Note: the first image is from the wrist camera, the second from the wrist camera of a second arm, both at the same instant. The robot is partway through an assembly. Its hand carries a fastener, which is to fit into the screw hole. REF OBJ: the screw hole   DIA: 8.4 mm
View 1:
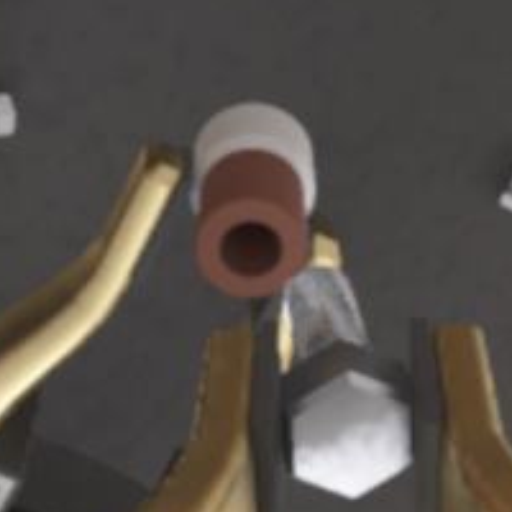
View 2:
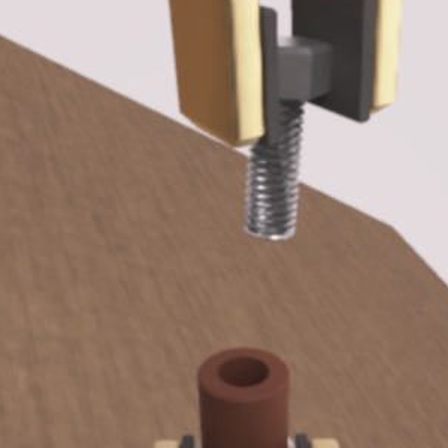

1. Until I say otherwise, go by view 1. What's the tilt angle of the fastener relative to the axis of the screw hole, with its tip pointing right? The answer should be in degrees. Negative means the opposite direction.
-5
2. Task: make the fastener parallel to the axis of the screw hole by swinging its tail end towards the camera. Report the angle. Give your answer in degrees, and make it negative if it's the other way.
-1
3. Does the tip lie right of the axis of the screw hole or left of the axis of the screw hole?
right
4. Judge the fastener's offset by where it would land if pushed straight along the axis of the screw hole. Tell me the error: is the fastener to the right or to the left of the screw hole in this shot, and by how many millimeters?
To the right, 7.8 millimeters
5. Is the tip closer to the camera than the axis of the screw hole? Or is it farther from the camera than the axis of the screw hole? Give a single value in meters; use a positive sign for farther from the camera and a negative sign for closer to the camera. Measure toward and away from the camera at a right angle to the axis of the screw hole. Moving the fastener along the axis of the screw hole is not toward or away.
-0.0052
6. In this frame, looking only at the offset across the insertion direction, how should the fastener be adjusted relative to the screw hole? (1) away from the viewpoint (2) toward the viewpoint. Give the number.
1
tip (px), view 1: (317, 293)
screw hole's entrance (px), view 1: (251, 249)
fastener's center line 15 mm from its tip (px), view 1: (334, 365)
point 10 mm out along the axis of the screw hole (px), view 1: (250, 288)
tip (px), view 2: (269, 231)
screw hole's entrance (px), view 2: (243, 371)
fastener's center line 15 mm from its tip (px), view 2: (276, 134)
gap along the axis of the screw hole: 0.0206 m
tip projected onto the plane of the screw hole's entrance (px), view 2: (268, 342)
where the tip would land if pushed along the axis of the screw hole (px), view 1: (310, 212)
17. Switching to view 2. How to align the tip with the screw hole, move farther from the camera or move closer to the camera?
closer
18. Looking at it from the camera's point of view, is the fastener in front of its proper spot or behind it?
behind
